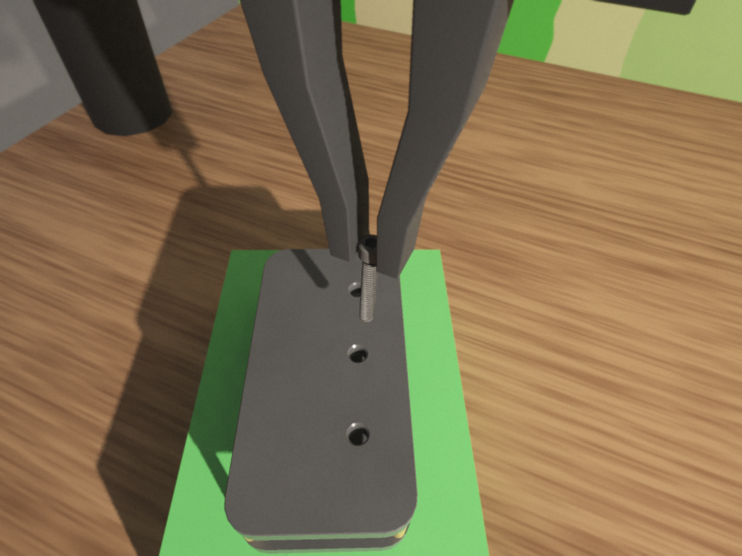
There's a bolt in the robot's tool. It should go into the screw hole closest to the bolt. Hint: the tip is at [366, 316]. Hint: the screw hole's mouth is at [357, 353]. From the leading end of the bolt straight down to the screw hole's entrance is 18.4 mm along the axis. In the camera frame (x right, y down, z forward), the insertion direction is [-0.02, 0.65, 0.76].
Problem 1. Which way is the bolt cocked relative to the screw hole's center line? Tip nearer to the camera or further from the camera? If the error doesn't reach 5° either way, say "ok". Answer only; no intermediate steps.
ok

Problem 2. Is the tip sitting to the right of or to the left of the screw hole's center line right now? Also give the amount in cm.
0.34 cm right

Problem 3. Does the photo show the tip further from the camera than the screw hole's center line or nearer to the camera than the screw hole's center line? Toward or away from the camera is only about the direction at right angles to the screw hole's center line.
further

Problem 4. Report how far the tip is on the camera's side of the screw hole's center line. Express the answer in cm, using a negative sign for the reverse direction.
-0.66

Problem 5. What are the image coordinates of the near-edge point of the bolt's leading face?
[366, 322]

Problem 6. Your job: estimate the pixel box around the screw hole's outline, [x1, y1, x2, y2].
[349, 346, 366, 361]

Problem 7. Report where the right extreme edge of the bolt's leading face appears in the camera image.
[373, 316]

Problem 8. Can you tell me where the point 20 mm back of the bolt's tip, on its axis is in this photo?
[368, 284]

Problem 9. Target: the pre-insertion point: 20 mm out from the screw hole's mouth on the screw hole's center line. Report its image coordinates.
[357, 327]

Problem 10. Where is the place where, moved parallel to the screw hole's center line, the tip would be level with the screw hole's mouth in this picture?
[365, 340]
